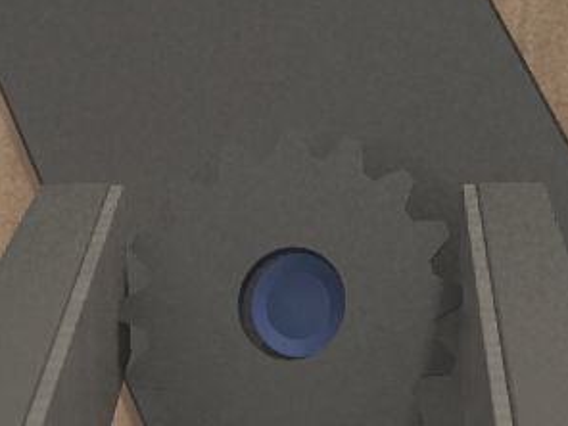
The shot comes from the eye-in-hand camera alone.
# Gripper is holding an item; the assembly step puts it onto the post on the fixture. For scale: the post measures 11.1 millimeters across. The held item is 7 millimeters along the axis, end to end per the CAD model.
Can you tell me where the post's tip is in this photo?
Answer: (298, 305)
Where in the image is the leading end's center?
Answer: (294, 306)
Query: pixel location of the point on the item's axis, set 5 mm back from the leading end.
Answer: (292, 303)
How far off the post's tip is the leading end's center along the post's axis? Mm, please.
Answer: Hard to tell when looking along the axis: probably 0 to 6 mm. A look from the side would help.
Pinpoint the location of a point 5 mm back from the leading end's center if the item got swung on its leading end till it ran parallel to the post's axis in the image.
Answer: (288, 308)
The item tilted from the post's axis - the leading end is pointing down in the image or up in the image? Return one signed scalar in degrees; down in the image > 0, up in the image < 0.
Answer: 6
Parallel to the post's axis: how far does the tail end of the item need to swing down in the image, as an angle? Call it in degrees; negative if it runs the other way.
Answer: 6
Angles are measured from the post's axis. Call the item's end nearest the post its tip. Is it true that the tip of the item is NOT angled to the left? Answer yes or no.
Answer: no
